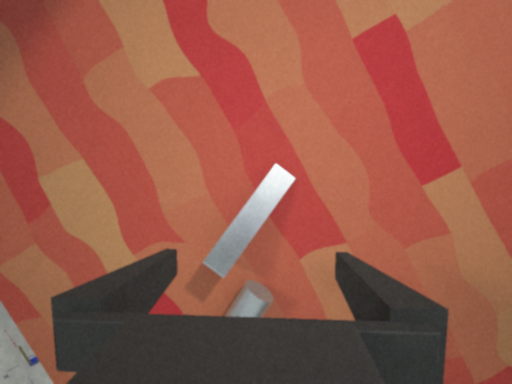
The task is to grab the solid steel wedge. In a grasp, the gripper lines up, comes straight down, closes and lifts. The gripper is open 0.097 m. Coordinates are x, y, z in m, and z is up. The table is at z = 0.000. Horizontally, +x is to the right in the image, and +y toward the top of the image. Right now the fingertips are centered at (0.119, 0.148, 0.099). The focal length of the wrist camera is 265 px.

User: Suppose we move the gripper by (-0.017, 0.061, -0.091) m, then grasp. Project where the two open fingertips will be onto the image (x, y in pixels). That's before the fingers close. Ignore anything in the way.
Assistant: (191, 163) and (294, 163)

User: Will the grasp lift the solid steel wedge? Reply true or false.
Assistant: false
